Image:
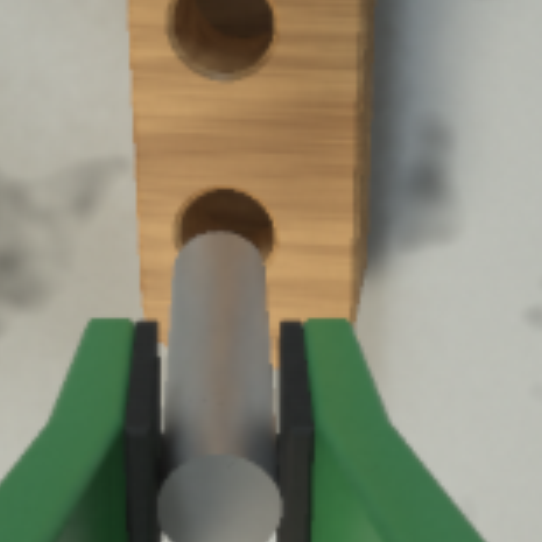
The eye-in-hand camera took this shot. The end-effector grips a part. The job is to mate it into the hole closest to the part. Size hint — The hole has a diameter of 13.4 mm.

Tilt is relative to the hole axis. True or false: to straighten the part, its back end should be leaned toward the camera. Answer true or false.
false
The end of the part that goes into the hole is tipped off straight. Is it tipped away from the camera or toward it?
away
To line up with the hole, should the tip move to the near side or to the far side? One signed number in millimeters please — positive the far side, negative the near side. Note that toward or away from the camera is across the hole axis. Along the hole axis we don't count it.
7.2
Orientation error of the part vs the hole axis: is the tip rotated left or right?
Left
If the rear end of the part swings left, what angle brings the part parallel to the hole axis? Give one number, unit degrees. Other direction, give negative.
8
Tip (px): (219, 275)
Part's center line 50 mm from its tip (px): (219, 475)
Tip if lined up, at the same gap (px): (193, 319)
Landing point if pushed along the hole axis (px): (249, 194)
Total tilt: 10°
